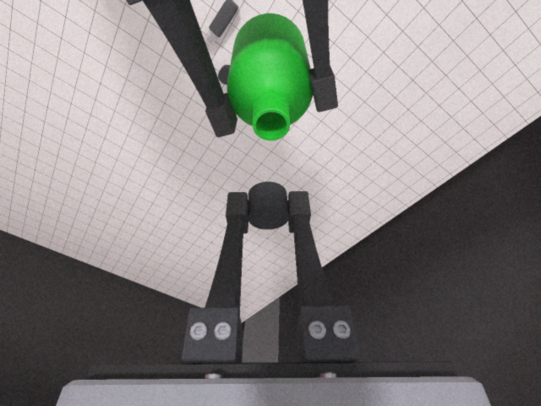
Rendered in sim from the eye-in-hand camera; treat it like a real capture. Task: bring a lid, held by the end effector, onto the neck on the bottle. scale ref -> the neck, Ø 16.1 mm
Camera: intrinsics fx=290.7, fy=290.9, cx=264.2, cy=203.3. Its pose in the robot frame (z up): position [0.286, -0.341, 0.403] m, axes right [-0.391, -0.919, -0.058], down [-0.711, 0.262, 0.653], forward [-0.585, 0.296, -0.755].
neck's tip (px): [271, 125]
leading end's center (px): [267, 194]
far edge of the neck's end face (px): [271, 141]
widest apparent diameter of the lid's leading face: 39 px
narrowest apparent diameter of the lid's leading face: 25 px
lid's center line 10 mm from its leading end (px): [268, 209]
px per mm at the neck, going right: 2.4
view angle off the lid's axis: 49 degrees
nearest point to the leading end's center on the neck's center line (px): [271, 127]
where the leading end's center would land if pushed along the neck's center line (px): [267, 192]

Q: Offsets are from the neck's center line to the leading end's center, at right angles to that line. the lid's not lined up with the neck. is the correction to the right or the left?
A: to the right

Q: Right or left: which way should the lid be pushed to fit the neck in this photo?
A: It should be pushed to the right.

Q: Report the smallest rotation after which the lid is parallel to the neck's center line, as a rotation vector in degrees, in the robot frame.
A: [-1, 3, 0]

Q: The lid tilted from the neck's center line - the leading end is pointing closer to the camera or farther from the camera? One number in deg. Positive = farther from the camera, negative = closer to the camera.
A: -2

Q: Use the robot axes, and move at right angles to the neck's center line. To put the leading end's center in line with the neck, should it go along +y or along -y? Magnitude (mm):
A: 18 mm -y

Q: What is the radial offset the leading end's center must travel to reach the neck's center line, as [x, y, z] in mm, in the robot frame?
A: [37.0, -17.6, 5.6]

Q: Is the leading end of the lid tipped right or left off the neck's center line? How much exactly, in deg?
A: 2 degrees left

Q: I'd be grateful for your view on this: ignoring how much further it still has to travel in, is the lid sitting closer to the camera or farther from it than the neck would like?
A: farther

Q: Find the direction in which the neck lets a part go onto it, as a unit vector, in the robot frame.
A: [0.15, 0.00, -0.99]

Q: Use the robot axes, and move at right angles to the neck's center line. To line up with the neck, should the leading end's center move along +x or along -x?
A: +x
